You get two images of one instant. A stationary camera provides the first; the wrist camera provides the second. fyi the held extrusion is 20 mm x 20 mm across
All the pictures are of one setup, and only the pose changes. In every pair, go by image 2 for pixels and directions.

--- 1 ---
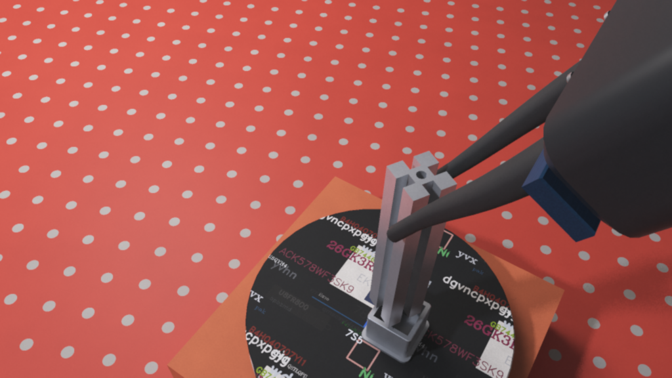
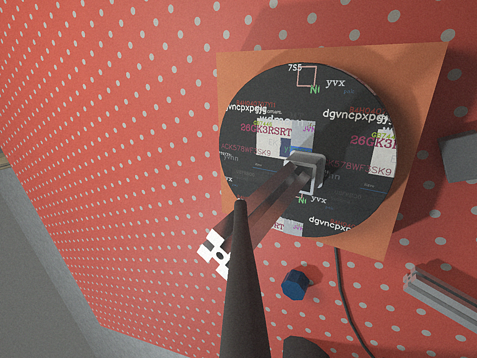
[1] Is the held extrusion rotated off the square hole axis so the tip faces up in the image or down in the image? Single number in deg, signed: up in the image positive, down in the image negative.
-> 0.0

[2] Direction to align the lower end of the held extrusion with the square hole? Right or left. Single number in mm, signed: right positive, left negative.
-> 3.5
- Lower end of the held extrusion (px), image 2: (292, 178)
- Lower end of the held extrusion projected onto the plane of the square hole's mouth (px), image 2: (294, 176)

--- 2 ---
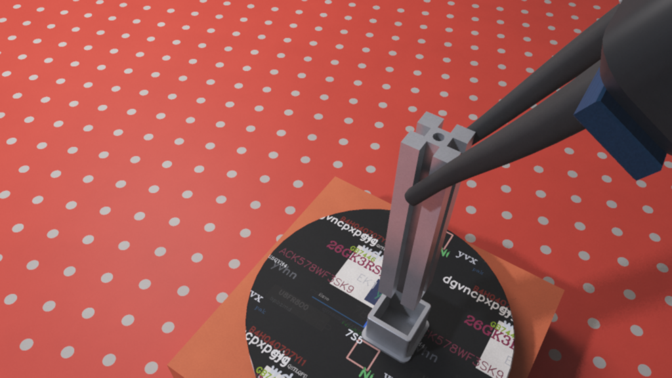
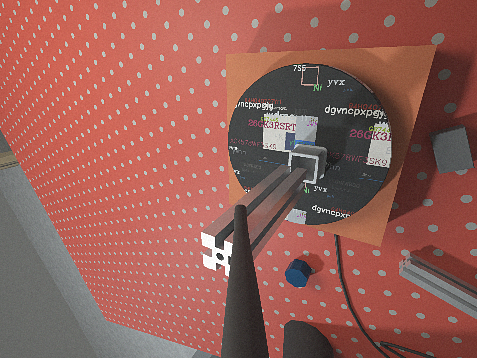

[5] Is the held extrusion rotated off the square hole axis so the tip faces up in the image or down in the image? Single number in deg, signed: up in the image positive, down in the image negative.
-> 0.0

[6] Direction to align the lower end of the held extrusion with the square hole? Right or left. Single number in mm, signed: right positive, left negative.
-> 0.0
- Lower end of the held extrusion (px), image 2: (292, 178)
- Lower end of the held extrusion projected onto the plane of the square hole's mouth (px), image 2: (302, 168)
